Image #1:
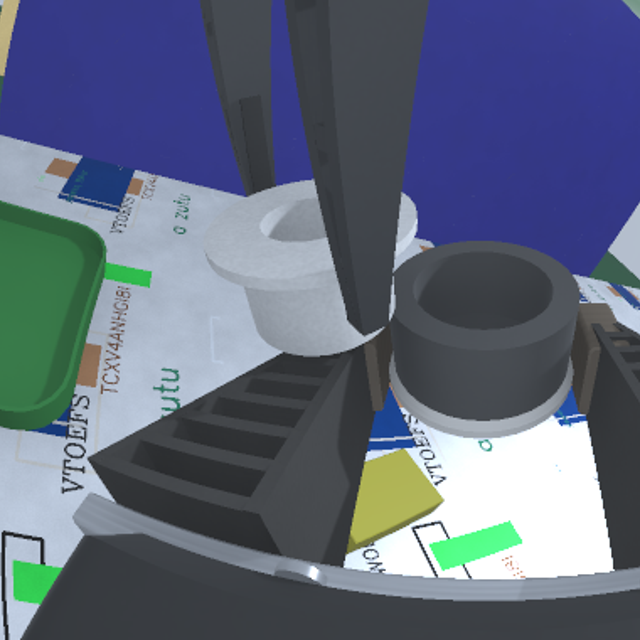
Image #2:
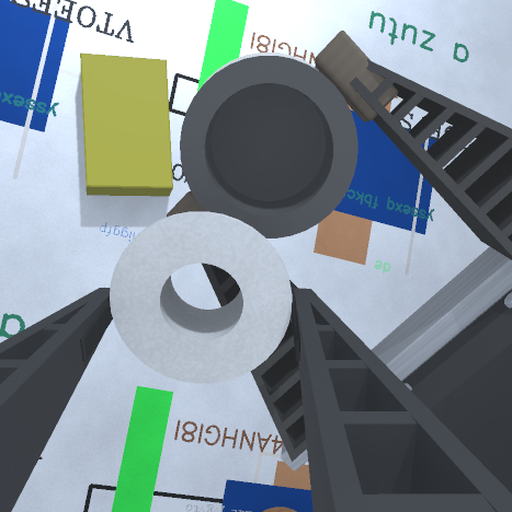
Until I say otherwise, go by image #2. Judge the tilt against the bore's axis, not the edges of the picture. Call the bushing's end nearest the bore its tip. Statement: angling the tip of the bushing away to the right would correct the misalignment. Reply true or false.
true

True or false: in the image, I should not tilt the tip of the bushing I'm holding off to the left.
True

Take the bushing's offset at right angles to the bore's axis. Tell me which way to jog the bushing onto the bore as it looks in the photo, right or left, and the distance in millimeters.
Right, 15 millimeters

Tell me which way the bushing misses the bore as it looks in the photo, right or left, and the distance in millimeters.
Left, 15 millimeters

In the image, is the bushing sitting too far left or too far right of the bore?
Left

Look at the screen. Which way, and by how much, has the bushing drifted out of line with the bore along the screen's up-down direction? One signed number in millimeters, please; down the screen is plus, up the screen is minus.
+28 mm

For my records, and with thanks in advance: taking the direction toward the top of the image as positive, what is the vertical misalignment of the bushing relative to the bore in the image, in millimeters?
-28 mm
